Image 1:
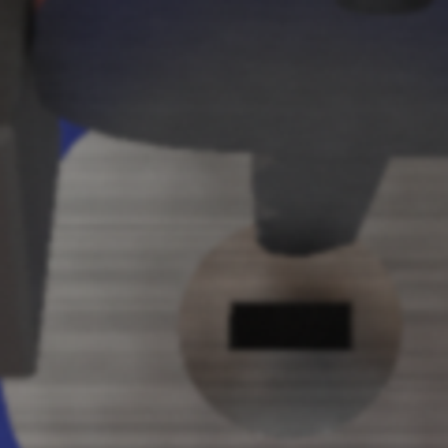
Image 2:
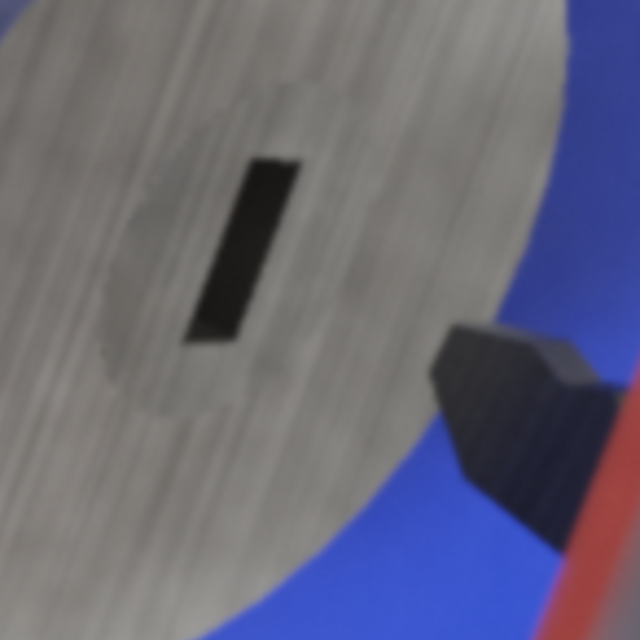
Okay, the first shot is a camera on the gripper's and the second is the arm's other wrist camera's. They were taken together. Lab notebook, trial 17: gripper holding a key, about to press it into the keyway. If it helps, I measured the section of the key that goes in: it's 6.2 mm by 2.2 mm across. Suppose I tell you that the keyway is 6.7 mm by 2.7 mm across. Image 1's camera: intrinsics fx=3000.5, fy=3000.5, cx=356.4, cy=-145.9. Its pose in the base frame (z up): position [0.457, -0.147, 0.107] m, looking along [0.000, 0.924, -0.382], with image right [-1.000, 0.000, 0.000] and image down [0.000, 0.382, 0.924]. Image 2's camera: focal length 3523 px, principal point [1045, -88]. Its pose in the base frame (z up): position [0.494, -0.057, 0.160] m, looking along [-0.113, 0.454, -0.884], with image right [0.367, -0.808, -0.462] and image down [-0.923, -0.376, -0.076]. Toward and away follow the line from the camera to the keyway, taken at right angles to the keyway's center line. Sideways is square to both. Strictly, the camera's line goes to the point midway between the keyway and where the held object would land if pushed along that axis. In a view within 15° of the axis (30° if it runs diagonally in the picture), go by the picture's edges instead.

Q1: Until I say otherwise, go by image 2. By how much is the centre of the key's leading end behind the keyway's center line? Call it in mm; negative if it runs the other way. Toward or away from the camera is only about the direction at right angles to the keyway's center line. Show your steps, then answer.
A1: Image 2: tip at [460, 346], keyway at [242, 251]
Image 1: tip at [289, 235], keyway at [290, 326]
Let g be the gap along the axis, d the offset away from image 2's camera, and s the offset downward in image 2
s ≈ -0.9 mm
In image 2 it looks 7.7 mm out along the axis: 0.81 g + 0.58 d = 7.7
In image 1 it looks 4.7 mm out along the axis: 0.23 g + 0.88 d - 0.41 s = 4.7
Solving: g = 7.4 mm, d = 3.0 mm
Answer: 3.0
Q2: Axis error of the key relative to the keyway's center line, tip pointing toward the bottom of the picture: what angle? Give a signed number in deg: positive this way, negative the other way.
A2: -6
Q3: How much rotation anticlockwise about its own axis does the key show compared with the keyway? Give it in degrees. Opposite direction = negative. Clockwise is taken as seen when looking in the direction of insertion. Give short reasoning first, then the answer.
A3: Across its tip, its midline runs from [448, 370] to [472, 322]
Matched to the keyway, that would run from [448, 370] to [472, 322]
So it's rolled about 0°
Answer: 0
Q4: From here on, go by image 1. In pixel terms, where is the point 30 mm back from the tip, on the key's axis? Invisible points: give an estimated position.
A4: [351, 55]
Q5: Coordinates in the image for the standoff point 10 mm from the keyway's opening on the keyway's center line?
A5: [286, 280]
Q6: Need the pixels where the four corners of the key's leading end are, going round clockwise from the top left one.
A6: [272, 214], [307, 215], [307, 257], [271, 256]
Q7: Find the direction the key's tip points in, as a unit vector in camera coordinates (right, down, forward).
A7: [-0.11, 0.38, 0.92]
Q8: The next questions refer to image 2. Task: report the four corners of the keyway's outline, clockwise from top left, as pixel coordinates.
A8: [249, 157], [303, 158], [235, 341], [179, 344]
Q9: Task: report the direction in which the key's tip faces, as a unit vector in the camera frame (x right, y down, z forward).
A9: [-0.76, -0.48, 0.44]
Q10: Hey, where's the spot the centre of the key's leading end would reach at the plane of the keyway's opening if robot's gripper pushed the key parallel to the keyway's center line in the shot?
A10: [300, 252]
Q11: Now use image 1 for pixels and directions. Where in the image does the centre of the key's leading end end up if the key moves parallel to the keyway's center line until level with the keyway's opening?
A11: [292, 271]
